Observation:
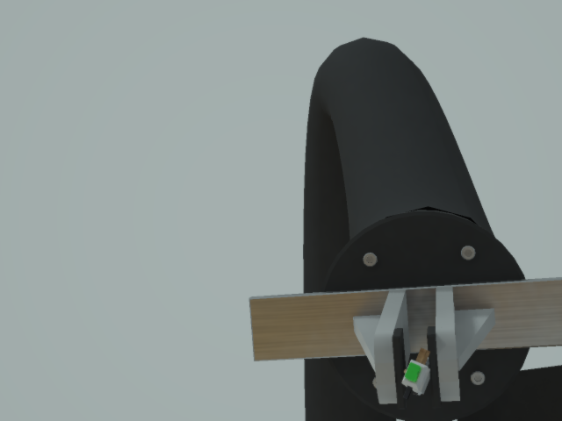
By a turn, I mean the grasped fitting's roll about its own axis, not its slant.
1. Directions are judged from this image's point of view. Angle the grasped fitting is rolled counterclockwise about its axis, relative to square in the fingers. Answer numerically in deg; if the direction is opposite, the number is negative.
-26

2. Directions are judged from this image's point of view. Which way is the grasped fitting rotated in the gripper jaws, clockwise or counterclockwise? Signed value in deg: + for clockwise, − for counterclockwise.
26

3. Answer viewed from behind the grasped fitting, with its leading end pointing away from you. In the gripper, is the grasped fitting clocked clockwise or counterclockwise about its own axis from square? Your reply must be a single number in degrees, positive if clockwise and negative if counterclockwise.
-26

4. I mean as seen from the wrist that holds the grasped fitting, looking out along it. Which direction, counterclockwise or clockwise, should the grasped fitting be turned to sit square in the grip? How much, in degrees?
clockwise, 26°
